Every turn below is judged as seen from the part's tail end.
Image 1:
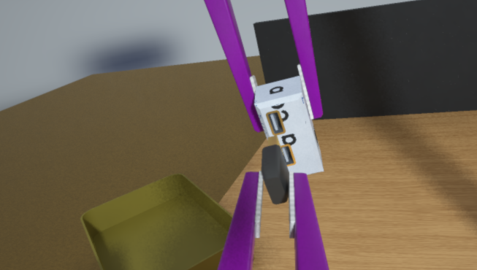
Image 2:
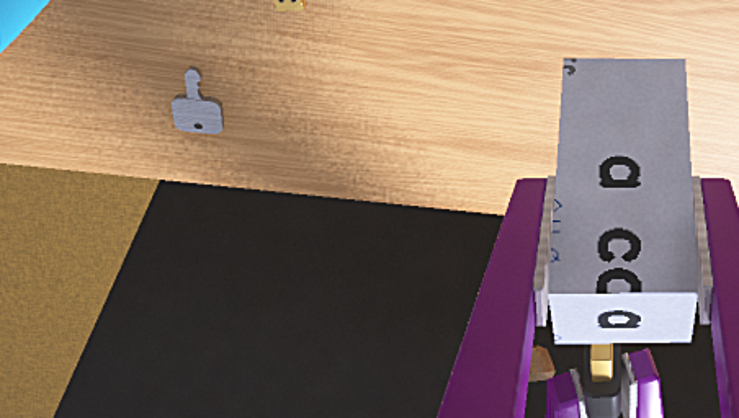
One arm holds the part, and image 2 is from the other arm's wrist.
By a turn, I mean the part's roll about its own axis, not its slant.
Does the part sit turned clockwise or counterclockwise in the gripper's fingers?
counterclockwise
